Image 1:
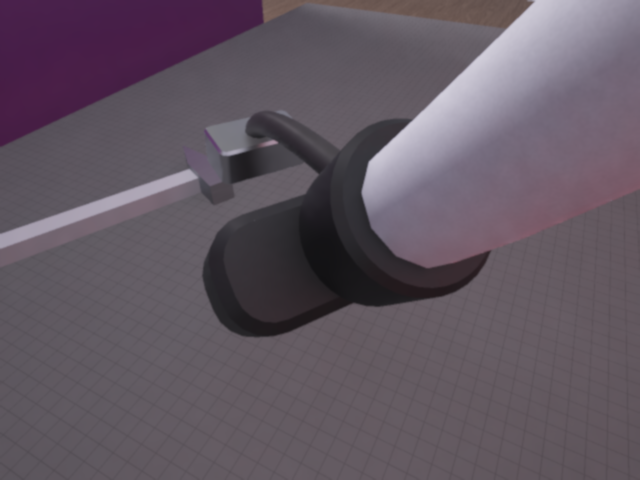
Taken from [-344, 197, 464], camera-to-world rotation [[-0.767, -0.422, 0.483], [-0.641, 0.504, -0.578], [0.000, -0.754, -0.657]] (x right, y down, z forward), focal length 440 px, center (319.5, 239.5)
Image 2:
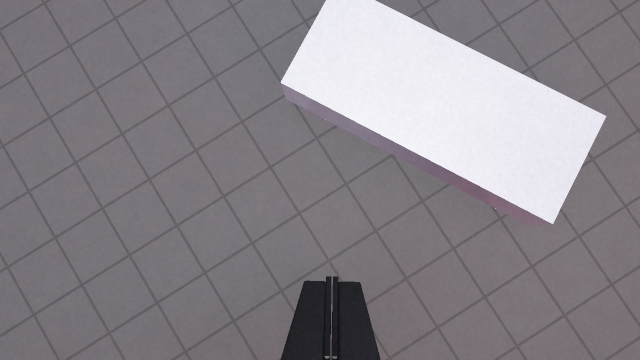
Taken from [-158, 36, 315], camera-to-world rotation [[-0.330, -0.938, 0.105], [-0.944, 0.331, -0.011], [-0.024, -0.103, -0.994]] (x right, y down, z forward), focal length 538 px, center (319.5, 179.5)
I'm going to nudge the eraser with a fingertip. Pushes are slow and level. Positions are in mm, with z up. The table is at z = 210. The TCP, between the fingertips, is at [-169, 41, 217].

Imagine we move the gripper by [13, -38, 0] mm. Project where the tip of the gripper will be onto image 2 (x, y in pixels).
[502, 166]

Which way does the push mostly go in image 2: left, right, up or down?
right

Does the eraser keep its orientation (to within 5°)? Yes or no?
No
